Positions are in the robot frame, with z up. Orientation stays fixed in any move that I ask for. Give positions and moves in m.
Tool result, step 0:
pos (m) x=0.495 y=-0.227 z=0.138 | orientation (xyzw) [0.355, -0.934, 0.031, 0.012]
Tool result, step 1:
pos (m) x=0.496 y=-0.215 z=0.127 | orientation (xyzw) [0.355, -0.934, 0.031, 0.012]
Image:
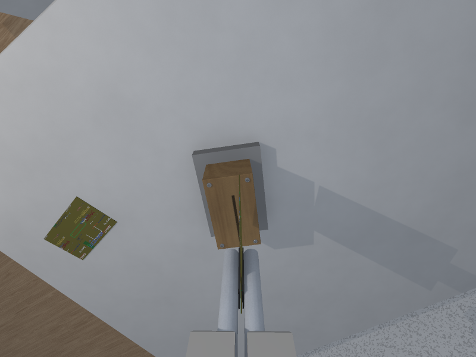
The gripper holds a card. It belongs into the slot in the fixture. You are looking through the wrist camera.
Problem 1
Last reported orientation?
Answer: [0.355, -0.934, 0.031, 0.012]
